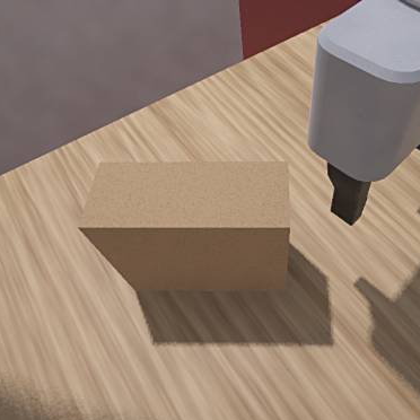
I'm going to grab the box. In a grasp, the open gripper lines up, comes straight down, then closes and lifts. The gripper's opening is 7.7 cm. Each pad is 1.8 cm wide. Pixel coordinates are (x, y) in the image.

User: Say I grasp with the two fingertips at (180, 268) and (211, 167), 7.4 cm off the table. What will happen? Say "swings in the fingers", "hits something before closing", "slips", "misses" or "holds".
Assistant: holds
